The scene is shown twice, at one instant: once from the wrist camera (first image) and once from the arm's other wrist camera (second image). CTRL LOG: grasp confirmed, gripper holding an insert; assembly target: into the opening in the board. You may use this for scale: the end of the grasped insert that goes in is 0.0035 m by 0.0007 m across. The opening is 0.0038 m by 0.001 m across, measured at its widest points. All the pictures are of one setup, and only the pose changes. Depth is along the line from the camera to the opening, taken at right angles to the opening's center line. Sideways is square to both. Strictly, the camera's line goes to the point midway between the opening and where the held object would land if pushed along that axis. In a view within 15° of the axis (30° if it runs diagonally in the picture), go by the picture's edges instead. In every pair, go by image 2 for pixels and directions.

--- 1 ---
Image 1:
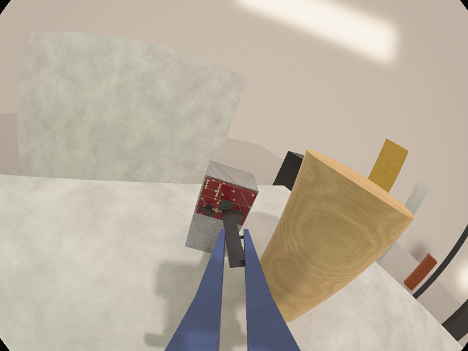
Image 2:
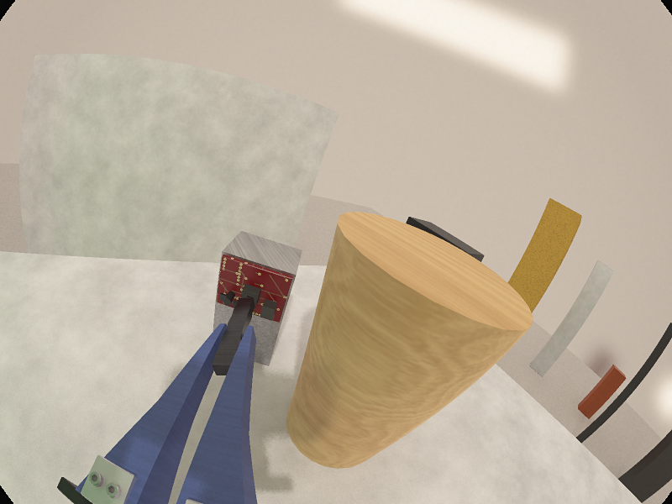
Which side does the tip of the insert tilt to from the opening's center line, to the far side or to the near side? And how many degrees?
7 degrees to the far side
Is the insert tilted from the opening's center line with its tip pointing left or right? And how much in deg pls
3 degrees left
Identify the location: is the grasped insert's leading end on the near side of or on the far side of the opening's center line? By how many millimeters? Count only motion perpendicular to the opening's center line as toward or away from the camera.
2.1 mm to the near side
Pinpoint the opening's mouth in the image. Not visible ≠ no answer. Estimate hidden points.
(249, 297)
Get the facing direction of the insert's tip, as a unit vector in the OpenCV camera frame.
[-0.13, -0.32, 0.94]

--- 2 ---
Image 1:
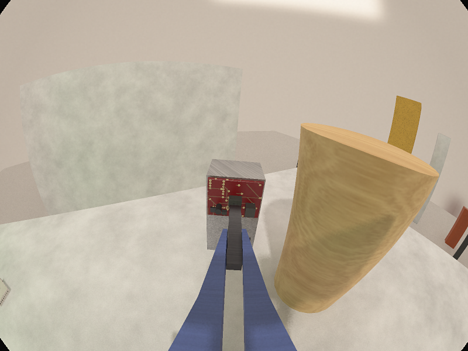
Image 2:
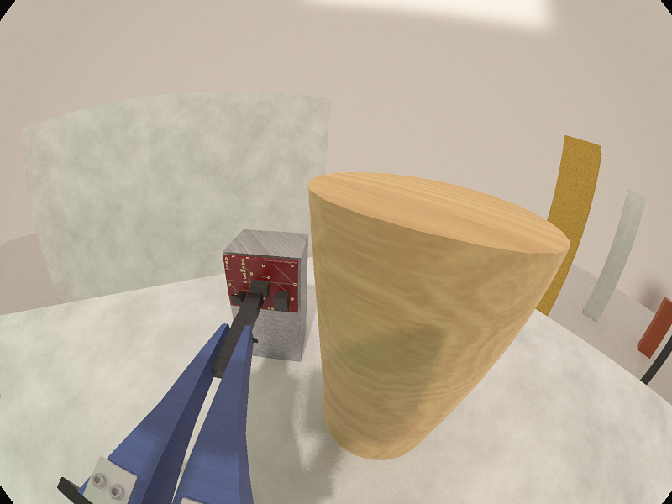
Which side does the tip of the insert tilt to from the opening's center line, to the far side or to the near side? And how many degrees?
0 degrees
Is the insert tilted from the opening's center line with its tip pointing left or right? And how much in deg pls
0 degrees
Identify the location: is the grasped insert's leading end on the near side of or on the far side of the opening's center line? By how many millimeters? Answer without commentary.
0.1 mm to the near side
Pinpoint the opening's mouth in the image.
(258, 291)
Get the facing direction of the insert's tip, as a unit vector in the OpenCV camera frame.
[0.01, -0.43, 0.90]

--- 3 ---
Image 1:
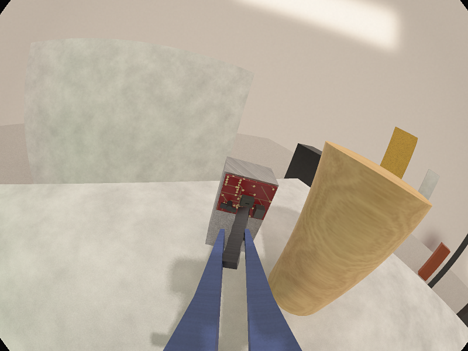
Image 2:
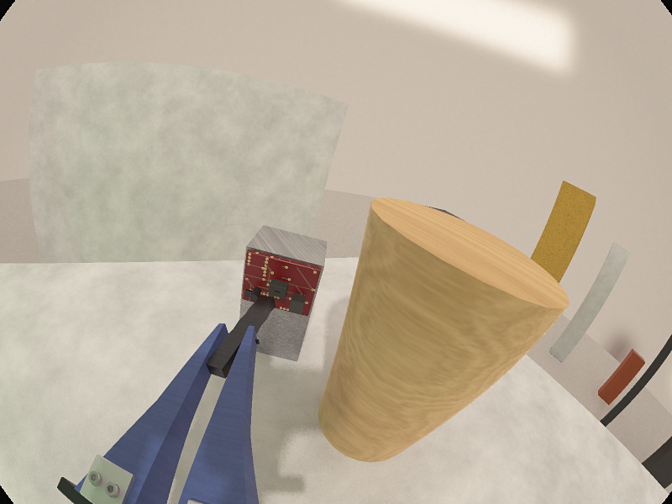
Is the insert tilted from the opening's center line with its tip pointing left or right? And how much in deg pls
10 degrees right
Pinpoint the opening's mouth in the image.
(277, 291)
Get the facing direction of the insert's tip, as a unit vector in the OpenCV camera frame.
[0.18, -0.37, 0.91]

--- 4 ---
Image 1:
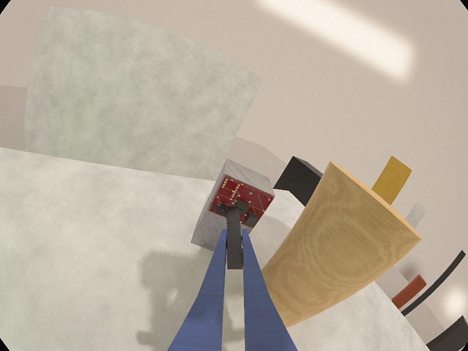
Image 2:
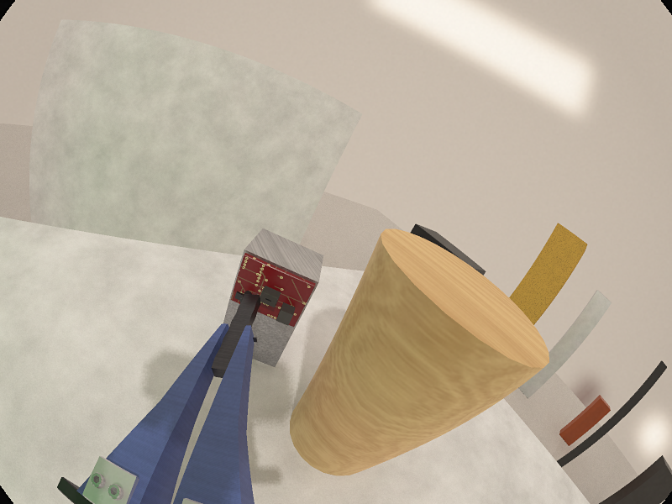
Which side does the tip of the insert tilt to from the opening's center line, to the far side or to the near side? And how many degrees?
2 degrees to the far side
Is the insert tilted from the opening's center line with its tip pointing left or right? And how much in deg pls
3 degrees left
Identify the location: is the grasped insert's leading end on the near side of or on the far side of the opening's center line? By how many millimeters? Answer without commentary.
0.4 mm to the near side
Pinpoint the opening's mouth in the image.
(268, 299)
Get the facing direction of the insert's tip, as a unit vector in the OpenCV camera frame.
[-0.04, -0.40, 0.92]
